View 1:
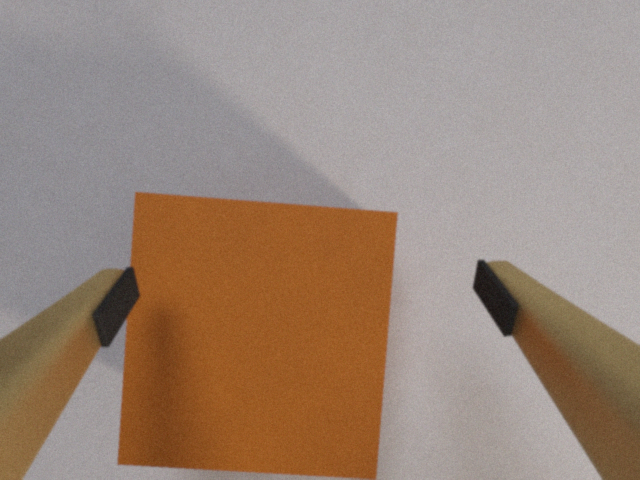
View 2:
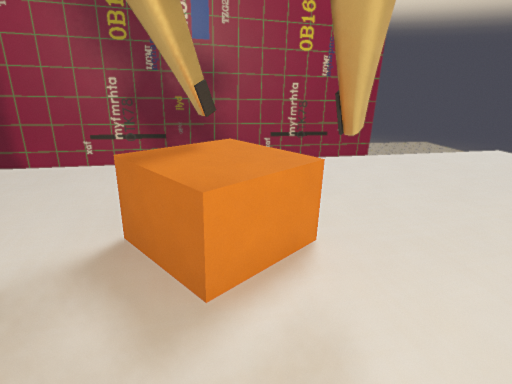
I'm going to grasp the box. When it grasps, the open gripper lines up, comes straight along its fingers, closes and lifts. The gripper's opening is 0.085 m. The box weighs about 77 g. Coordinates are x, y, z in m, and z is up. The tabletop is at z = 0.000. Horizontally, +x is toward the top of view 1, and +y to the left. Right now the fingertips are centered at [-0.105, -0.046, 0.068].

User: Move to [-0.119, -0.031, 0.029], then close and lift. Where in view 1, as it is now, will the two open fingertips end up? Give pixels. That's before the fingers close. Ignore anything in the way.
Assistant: [138, 308] and [387, 302]

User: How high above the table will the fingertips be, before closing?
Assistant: 0.029 m

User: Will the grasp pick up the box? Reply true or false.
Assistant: true

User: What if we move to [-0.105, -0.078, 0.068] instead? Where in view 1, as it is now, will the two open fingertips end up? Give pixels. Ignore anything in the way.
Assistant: [267, 280] and [598, 273]

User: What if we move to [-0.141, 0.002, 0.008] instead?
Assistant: [77, 353] and [295, 347]

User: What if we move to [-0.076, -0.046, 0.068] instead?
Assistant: [136, 162] and [475, 158]

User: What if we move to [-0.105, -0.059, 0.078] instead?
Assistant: [179, 286] and [548, 278]

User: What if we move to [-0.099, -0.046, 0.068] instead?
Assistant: [136, 255] and [474, 248]

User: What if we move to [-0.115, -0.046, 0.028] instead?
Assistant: [184, 295] and [429, 290]

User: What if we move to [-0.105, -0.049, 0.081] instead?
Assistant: [126, 288] and [508, 279]
